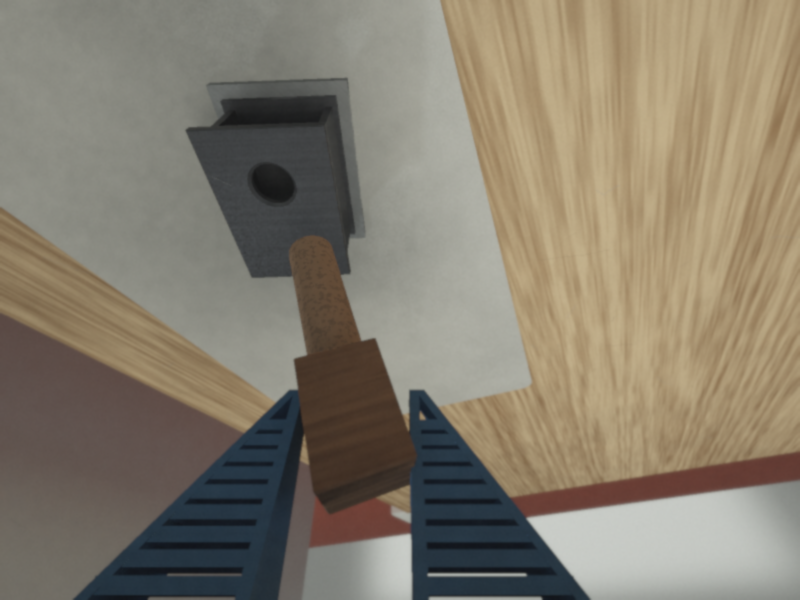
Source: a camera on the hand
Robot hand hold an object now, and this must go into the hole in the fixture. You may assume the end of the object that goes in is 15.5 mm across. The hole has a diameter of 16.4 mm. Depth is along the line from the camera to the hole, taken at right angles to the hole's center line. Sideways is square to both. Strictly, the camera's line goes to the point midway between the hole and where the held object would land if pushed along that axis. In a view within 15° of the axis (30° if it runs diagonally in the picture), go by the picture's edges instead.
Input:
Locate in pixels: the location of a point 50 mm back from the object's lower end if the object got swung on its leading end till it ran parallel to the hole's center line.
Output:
[280, 372]

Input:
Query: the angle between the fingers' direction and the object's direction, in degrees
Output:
19°

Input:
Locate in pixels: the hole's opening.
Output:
[272, 185]

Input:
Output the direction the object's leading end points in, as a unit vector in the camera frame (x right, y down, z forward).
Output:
[-0.32, -0.71, 0.63]

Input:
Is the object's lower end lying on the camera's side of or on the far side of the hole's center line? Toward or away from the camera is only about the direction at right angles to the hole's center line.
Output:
far side

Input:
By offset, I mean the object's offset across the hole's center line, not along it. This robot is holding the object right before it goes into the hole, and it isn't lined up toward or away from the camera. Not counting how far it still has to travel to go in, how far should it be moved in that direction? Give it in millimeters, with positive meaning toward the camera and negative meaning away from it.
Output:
+2.0 mm

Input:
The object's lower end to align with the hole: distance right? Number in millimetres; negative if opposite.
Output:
-21.1

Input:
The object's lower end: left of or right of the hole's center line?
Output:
right

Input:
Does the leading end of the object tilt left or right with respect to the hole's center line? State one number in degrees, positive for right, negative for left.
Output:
-16

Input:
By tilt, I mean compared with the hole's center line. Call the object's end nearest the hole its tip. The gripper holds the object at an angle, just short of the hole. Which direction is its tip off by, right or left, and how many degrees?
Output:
Left, 16 degrees

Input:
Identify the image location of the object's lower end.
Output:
[311, 253]

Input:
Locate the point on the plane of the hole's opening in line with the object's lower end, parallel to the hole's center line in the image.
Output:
[321, 212]

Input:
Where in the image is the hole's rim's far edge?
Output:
[267, 202]

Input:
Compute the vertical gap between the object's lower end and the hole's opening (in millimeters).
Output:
28.4 mm

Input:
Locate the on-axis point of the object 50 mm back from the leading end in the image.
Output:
[340, 369]
